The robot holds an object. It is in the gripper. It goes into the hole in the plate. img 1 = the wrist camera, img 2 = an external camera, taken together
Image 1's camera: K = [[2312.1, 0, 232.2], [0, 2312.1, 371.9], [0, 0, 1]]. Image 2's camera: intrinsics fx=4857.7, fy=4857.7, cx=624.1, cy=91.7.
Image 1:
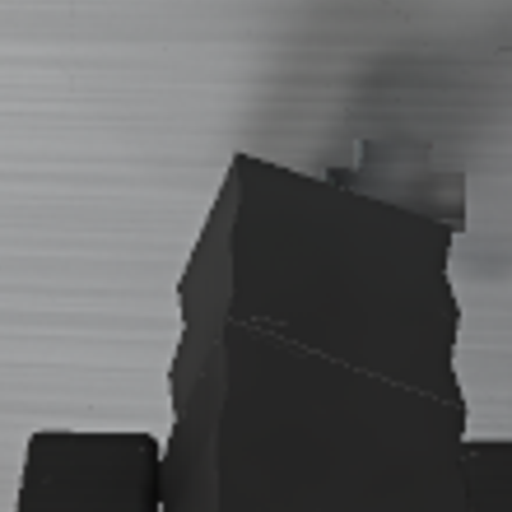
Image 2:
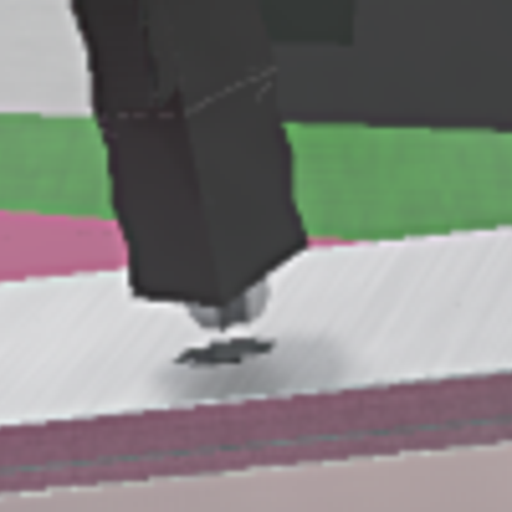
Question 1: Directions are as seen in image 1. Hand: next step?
Swing the object's tail end 8 degrees left and 2 degrees away from the camera, pivoting on its leading end. Twist it 25 degrees counterclockwise, as seen from its tail end. Move the object 6.4 mm right and 2.0 mm toward the camera. Then slide it straight in.
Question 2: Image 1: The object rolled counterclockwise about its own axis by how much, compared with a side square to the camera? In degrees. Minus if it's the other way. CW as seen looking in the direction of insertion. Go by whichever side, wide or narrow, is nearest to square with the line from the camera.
-21
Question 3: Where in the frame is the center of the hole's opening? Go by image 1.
[395, 202]
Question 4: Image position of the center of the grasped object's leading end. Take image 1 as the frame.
[314, 217]
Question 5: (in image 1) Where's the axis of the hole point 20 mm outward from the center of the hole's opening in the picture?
[363, 333]
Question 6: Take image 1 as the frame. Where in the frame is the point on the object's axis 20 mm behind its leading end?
[312, 350]
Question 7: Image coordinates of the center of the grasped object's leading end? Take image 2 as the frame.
[230, 318]
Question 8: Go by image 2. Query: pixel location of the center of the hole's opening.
[224, 351]
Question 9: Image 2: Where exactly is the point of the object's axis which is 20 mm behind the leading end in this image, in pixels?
[201, 170]
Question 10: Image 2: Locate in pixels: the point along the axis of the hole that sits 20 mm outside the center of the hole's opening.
[199, 195]
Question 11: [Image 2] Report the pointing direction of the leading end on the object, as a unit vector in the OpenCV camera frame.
[0.15, 0.93, 0.34]
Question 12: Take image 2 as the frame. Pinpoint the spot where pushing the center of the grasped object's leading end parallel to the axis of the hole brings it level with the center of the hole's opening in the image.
[233, 337]
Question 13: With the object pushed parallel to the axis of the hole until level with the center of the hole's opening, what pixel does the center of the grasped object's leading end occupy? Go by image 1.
[319, 202]
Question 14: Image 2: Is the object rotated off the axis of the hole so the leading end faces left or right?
Right
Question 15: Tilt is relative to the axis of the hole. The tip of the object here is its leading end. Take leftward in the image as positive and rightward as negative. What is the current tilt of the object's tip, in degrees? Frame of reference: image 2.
-2°
